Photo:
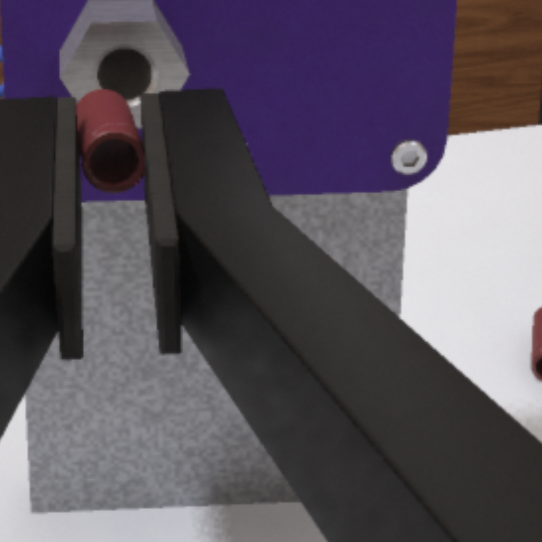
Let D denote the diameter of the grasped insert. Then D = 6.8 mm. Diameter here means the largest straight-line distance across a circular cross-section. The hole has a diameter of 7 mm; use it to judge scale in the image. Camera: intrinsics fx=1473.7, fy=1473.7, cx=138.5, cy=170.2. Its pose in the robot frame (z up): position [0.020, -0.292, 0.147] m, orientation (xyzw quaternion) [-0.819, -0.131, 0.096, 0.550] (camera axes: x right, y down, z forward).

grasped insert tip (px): (102, 117)
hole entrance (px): (125, 76)
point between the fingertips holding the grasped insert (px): (110, 143)
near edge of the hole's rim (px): (122, 50)
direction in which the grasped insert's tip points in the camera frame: [-0.09, -0.26, 0.96]
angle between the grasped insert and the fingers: 10°
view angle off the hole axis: 19°
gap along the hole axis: 0.0170 m
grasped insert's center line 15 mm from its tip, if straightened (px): (106, 165)
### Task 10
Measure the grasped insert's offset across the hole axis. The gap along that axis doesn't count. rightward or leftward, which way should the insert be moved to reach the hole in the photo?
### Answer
rightward
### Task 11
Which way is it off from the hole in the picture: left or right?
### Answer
Left
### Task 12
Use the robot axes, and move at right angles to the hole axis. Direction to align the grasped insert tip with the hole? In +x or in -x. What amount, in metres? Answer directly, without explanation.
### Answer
0.0032 m +x
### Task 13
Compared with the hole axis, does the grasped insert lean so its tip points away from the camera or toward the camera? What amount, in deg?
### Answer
7° away
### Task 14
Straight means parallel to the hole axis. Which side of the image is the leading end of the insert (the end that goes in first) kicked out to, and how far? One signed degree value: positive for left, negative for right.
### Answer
3°
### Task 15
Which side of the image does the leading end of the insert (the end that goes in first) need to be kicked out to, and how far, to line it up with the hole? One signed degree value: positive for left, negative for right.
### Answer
-3°
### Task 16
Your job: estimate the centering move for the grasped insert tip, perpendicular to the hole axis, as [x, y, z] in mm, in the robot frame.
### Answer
[3.2, 1.3, -0.7]
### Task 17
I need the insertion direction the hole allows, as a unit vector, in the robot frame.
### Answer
[-0.37, 0.93, 0.00]
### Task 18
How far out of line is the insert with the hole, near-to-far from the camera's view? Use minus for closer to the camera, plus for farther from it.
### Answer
-1.0 mm
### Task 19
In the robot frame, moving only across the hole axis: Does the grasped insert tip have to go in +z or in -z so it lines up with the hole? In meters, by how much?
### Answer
0.0007 m -z
